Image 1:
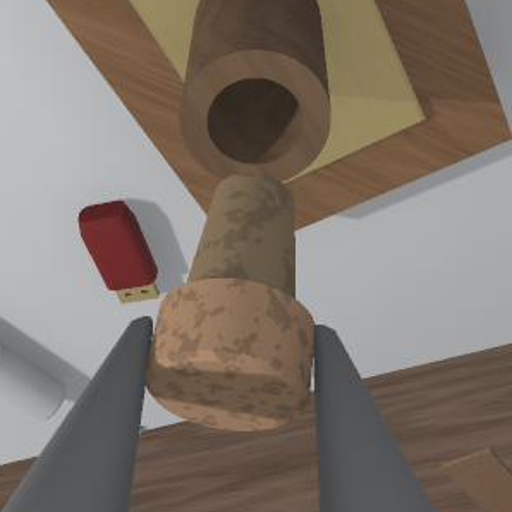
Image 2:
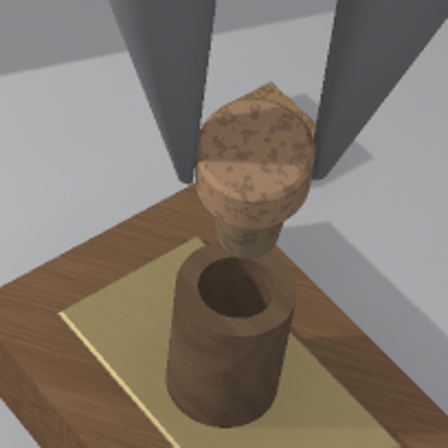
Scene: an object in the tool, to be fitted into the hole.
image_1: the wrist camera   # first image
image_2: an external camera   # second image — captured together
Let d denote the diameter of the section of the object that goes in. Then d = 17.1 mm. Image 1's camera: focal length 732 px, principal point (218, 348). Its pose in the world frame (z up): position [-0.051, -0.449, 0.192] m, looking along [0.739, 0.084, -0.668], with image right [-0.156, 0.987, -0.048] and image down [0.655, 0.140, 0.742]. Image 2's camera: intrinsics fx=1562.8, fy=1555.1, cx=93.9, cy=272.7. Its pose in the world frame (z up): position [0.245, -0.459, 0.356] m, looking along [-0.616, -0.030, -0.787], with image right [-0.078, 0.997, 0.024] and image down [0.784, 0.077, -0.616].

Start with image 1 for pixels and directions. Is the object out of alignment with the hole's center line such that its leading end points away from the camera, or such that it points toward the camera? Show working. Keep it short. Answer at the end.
If it were straight, the object would be seen about 37° from end-on
It's seen about 49° from end-on
Its tail end leans 49 - 37 = 12° away from the camera, so its leading end points toward the camera
Answer: Toward
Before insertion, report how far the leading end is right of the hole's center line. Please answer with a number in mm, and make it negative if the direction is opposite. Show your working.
Leading end at (254, 201), hole at (254, 123)
Gap along the axis ≈ 22.0 mm
Pushed straight in, it lands at (255, 130)
Its miss has a component of 1.2 px right
Scale that way ≈ 5.33 px/mm
Offset = 1.2 / 5.33 = 0.2 mm
Answer: 0.2
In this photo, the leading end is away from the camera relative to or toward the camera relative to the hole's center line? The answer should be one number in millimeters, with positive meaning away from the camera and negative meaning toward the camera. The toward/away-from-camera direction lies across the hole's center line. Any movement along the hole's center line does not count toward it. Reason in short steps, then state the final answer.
Image 1: leading end at (254, 201), hole at (254, 123)
Image 2: leading end at (248, 231), hole at (236, 287)
Let g be the gap along the axis, d the offset away from image 1's camera, and s the offset to the right in image 1
s ≈ 0.2 mm
In image 1 it looks 12.6 mm out along the axis: 0.51 g + 0.86 d = 12.6
In image 2 it looks 12.5 mm out along the axis: 0.62 g - 0.76 d + 0.21 s = 12.5
Solving: g = 22.0 mm, d = 1.6 mm
Answer: 1.6
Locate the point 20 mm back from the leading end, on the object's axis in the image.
(239, 299)
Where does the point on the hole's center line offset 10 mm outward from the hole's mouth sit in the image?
(254, 153)
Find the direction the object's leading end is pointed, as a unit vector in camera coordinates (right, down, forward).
[0.14, -0.86, 0.49]
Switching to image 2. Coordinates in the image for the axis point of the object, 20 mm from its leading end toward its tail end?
(251, 188)
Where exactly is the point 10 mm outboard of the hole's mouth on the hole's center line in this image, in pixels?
(240, 260)
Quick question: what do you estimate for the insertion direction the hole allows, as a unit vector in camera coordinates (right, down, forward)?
[-0.02, 0.62, 0.79]
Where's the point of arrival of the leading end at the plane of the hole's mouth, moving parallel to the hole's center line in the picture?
(238, 292)
